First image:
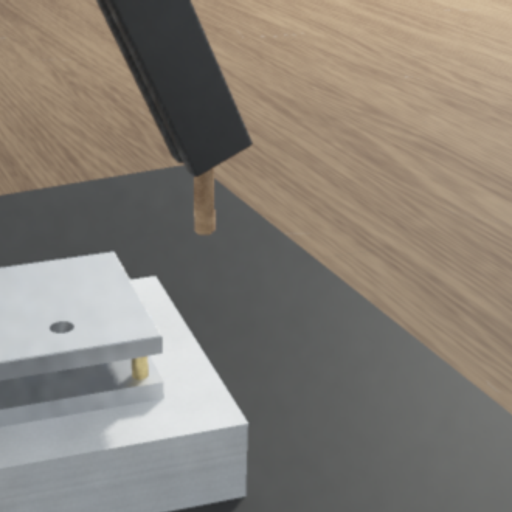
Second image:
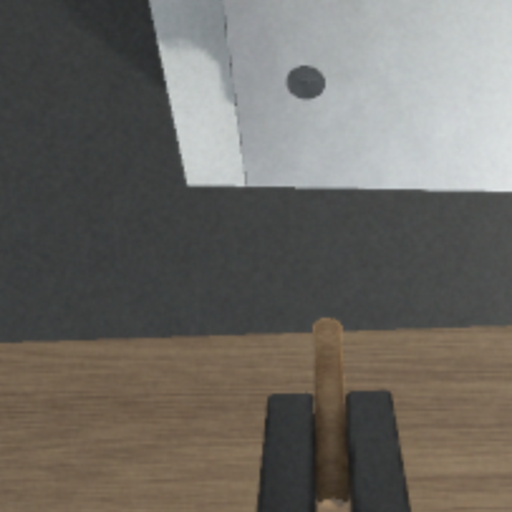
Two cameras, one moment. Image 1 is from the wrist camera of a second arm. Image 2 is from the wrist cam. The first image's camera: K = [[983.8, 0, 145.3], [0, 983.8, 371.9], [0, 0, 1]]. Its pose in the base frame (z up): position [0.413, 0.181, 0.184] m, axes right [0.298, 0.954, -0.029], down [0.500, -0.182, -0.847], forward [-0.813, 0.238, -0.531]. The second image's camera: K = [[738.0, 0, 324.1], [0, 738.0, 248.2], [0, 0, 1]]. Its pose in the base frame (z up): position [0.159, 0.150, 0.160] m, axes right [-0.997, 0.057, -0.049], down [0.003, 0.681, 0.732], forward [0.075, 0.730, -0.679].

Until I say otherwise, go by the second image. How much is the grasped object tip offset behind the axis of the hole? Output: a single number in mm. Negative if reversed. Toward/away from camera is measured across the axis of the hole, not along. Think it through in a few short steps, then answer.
The second image: tip at (327, 323), hole at (305, 82)
The first image: tip at (204, 233), hole at (61, 327)
Let g be the gap along the axis, d the offset away from the second image's camera, and s the offset to the right in the second image
s ≈ 7.8 mm
In the second image it looks 47.2 mm out along the axis: 0.57 g + 0.82 d - 0.04 s = 47.2
In the first image it looks 23.5 mm out along the axis: 0.87 g + 0.03 d + 0.49 s = 23.5
Solving: g = 21.1 mm, d = 43.3 mm
So: 43.3

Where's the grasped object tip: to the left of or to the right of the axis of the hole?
right

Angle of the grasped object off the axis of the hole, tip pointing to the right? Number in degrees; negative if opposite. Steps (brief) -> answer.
Tip at (327, 323)
30 mm back along its center line: (331, 459)
If it were straight, that would be at (319, 458)
The difference has a component of 12.6 px to the right
At about 5.63 px/mm, that's 12.6 / 5.63 = 2.2 mm
Its rear end leans asin(2.2 / 30) = 4° that way, so its tip points to the left
So: -4
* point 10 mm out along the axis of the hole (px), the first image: (59, 296)
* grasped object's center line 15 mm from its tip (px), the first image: (203, 181)
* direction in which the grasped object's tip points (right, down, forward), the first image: [0.04, 0.88, 0.47]
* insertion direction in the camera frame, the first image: [0.03, 0.85, 0.53]
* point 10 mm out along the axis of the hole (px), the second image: (301, 116)
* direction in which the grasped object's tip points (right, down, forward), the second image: [-0.02, -0.74, 0.68]
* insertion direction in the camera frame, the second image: [0.05, -0.73, 0.68]
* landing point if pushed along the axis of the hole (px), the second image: (331, 248)
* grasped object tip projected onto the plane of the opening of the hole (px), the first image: (204, 298)
